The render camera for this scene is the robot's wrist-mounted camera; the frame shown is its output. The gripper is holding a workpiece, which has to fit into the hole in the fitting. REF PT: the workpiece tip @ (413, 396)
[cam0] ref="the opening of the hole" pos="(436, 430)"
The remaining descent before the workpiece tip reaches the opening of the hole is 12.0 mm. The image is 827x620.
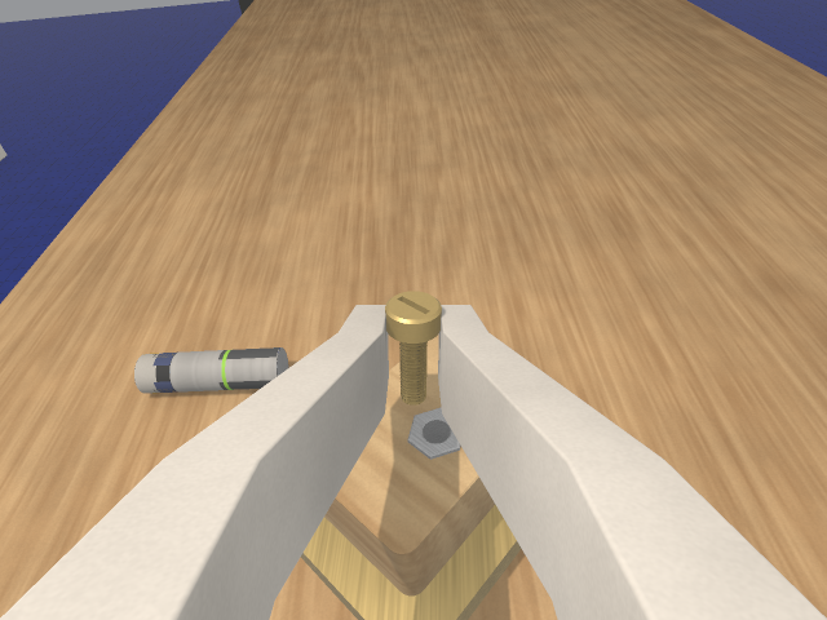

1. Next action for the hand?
Swing the workpiece's back end 5° left and 7° towards the camera, pivoting on its tip. Shift the workpiece 5.9 mm right and 4.6 mm towards the camera. Then guide it straight in.
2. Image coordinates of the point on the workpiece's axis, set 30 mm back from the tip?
(413, 316)
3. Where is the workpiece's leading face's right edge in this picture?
(426, 396)
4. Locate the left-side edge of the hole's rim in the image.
(422, 431)
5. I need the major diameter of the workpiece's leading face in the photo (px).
25 px
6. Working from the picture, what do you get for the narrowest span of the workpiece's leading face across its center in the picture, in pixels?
18 px
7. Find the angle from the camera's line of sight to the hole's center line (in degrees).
35°
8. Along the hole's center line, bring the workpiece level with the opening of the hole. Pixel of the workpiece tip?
(416, 420)
